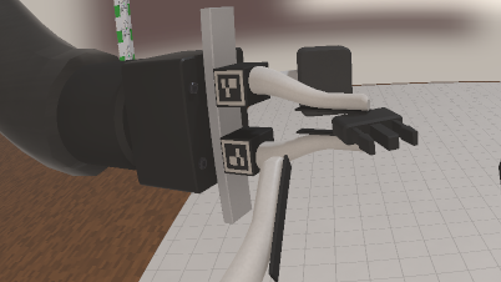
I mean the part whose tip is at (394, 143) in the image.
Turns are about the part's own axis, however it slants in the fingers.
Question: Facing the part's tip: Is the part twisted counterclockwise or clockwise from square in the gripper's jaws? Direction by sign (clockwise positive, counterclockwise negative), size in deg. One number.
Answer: -4

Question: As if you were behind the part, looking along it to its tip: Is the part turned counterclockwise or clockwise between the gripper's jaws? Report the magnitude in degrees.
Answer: Clockwise, 4 degrees

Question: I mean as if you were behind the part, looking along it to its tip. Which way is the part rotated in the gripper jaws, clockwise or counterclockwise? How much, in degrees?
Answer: Clockwise, 4 degrees
